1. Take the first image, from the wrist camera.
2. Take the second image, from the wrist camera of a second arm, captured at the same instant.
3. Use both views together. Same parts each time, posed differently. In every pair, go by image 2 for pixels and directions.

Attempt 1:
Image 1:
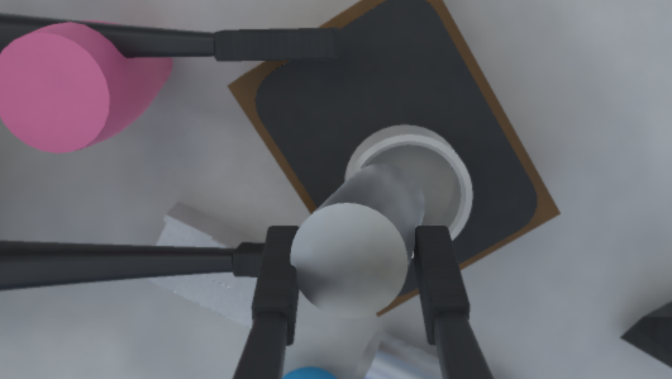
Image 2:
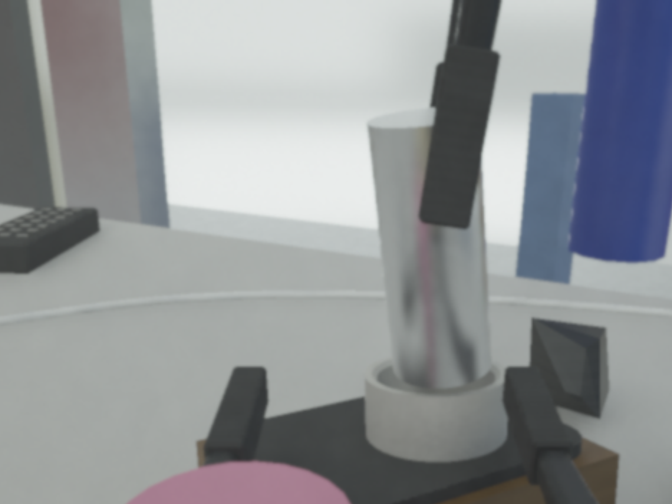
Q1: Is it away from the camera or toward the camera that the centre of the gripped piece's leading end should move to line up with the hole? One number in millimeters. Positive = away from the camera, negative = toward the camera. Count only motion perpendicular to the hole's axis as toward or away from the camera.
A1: 5.8
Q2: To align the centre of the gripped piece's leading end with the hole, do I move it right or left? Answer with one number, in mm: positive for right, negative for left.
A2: -1.1
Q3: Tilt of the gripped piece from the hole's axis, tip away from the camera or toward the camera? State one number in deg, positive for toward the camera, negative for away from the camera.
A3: -10

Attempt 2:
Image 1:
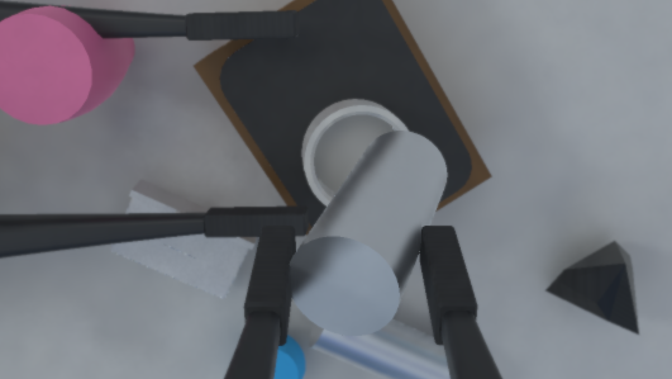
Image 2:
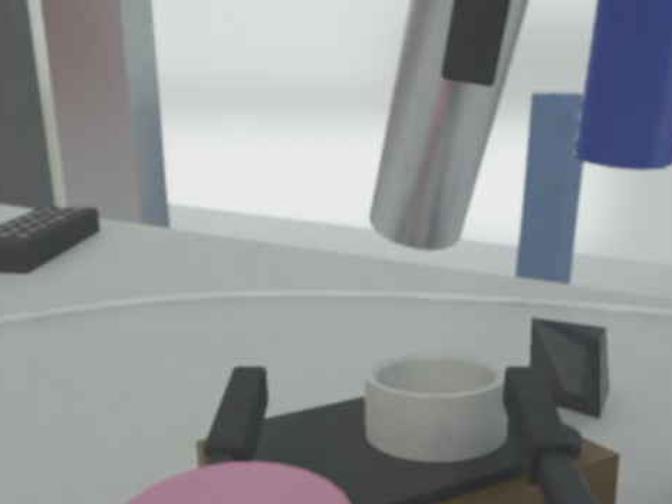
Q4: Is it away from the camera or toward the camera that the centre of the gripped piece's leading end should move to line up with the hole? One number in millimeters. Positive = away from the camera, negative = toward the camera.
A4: -5.1
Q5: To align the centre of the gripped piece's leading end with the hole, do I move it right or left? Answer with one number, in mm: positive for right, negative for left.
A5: 3.8
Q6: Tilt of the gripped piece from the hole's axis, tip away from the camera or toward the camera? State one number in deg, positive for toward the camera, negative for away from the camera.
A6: -22

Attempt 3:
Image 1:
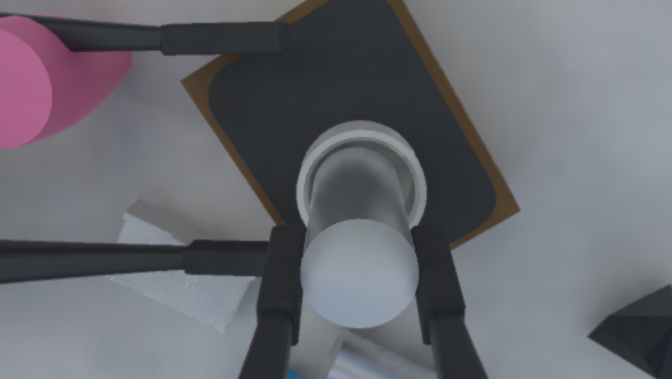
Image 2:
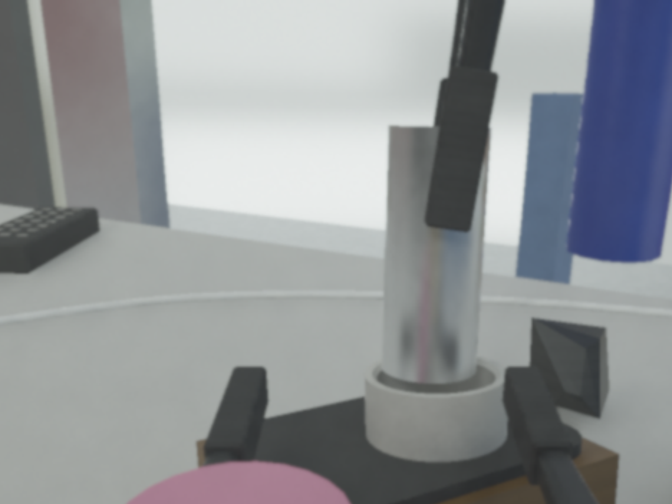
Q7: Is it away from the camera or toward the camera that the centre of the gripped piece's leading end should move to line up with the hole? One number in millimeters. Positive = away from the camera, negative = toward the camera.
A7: 1.2
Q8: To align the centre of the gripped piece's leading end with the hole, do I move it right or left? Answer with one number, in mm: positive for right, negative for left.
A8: 1.4
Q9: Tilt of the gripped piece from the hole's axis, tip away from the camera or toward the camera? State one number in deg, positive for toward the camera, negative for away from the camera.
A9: 0

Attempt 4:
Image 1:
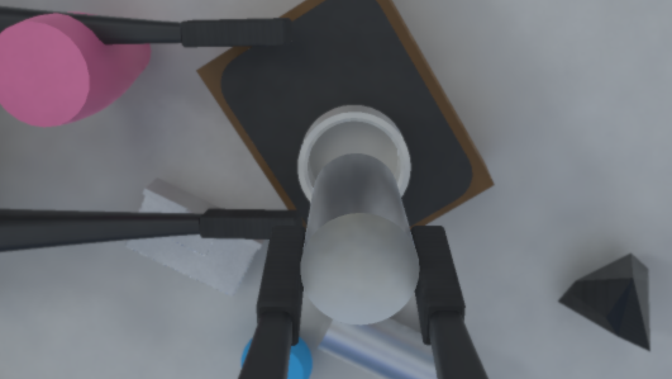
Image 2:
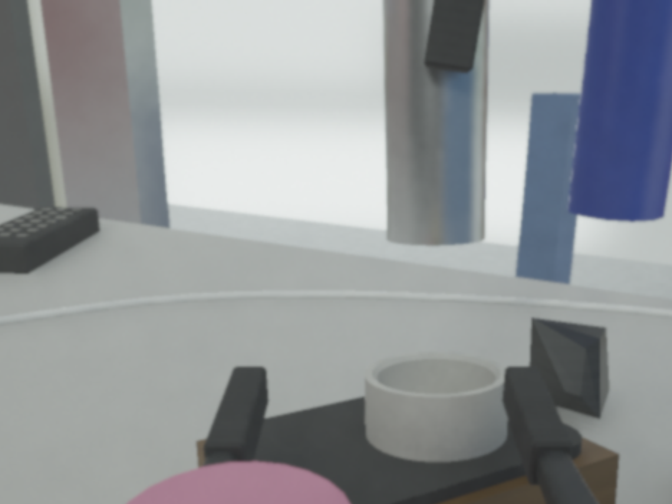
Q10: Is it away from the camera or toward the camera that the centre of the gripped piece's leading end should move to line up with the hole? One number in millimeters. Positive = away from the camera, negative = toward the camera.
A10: 0.0
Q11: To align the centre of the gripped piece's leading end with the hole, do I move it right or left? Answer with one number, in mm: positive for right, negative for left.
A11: 0.0
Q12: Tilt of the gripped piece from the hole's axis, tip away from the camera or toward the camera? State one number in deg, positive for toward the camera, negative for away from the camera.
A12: 0
